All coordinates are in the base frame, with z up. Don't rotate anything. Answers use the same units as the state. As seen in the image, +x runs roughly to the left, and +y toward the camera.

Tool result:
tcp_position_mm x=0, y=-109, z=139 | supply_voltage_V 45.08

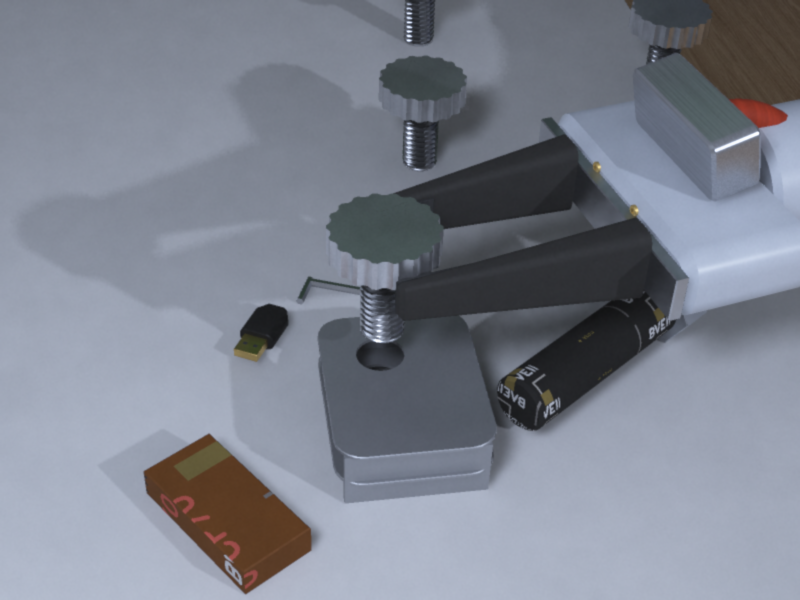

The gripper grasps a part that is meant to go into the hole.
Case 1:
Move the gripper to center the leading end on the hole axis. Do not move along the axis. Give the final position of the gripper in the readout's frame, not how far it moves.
x=1, y=-109, z=139
